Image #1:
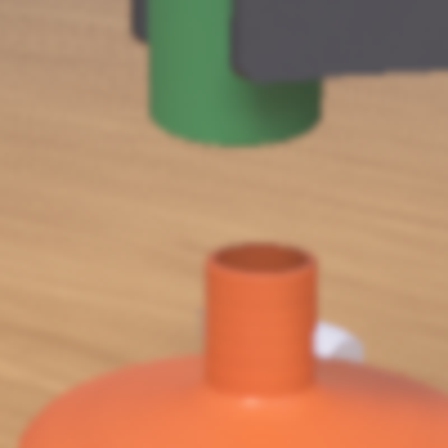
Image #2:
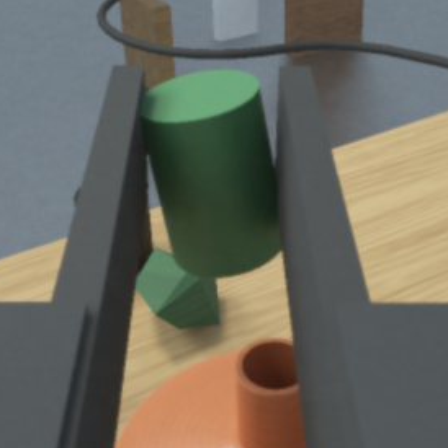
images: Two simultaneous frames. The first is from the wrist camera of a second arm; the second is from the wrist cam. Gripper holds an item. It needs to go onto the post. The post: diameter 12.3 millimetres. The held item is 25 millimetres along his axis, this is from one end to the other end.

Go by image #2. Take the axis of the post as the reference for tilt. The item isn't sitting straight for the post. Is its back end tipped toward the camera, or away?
Away
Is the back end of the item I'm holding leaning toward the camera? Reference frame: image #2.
No.
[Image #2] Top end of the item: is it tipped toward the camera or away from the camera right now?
away
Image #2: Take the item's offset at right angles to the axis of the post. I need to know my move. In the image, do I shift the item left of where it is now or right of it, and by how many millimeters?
Right of it, 6 mm
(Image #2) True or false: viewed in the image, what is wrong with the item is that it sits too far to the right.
False
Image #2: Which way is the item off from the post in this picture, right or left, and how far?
Left, 6 mm
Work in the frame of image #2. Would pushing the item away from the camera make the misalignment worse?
Yes
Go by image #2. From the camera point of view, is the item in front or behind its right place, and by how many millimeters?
Behind, 6 mm
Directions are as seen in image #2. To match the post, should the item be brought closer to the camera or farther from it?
Closer
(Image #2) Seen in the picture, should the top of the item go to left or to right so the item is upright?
right
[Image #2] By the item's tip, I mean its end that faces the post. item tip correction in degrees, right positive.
-9
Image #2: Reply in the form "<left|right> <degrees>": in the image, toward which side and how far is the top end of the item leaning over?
left 9
